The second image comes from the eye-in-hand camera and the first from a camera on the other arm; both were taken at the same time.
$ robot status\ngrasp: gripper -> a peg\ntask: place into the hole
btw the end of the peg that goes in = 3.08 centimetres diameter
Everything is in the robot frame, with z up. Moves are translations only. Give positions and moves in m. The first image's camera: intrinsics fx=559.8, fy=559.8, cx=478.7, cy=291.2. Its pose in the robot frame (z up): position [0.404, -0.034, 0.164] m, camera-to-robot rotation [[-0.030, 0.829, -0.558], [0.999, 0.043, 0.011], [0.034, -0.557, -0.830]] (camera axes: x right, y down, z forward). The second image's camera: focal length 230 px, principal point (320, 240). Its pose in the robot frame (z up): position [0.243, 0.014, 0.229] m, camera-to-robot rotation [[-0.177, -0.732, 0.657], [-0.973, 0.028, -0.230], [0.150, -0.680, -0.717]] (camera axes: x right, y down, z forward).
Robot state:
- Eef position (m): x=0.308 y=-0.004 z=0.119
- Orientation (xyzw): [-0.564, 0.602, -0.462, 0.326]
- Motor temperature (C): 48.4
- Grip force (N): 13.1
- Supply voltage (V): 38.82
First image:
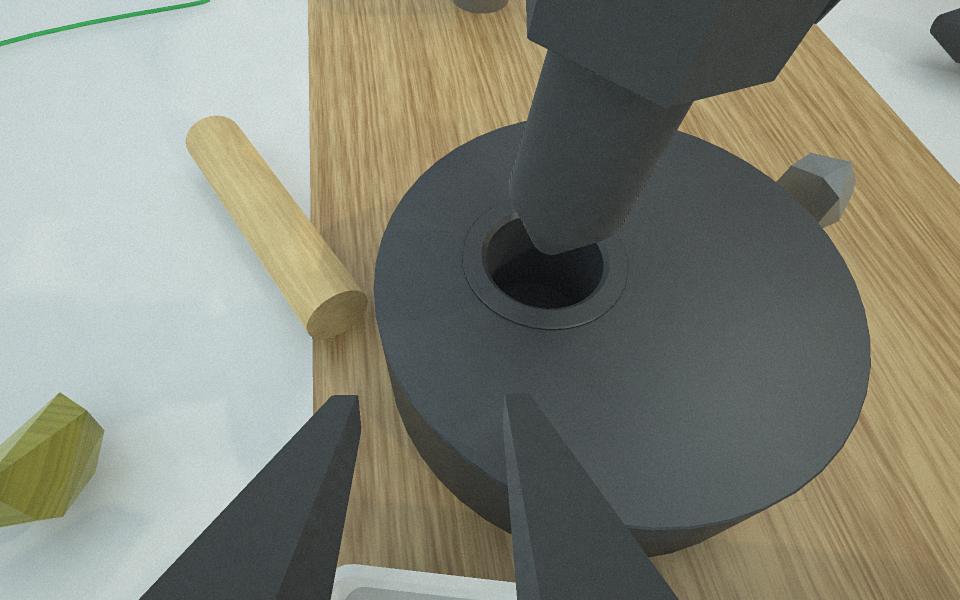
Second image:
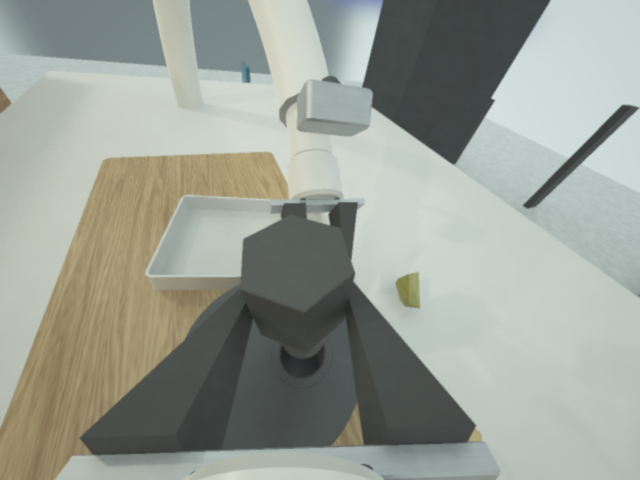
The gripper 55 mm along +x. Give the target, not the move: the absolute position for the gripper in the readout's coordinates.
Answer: x=0.363 y=-0.004 z=0.119
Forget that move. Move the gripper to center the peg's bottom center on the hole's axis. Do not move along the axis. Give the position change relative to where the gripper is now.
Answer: x=-0.003 y=0.001 z=0.000
